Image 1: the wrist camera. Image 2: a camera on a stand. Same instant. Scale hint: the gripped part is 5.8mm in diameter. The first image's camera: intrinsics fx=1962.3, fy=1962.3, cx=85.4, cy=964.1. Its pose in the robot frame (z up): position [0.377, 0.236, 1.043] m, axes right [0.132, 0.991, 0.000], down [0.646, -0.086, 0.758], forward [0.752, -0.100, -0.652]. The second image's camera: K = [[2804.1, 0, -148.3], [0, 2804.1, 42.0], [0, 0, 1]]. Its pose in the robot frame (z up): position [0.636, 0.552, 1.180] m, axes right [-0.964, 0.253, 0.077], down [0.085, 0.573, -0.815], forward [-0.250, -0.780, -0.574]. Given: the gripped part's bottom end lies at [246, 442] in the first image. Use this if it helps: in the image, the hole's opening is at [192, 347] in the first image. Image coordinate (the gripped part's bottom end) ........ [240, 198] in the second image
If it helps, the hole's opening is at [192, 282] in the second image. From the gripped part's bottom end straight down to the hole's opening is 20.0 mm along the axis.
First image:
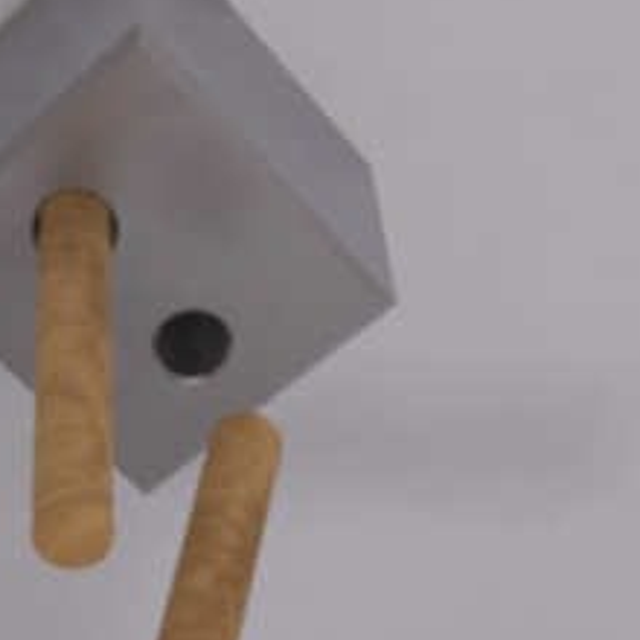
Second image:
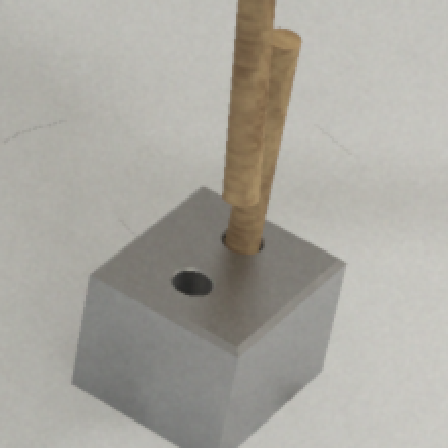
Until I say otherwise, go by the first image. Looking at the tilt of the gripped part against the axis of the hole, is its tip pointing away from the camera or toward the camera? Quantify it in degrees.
1 degree toward
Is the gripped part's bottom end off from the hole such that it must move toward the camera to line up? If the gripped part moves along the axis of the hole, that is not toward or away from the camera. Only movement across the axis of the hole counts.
no
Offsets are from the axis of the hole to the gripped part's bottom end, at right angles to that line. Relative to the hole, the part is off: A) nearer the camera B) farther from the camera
A
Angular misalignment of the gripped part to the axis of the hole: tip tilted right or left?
right
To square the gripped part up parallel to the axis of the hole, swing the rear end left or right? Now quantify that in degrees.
12 degrees right
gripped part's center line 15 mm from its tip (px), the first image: [216, 564]
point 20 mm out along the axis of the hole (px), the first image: [201, 484]
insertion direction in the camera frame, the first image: [0.00, -0.76, 0.65]
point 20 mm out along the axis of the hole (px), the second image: [211, 185]
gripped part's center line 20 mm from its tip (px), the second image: [250, 83]
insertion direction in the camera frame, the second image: [-0.08, 0.82, 0.57]
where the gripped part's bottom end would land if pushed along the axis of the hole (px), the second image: [221, 294]
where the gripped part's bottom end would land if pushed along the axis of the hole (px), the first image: [233, 305]
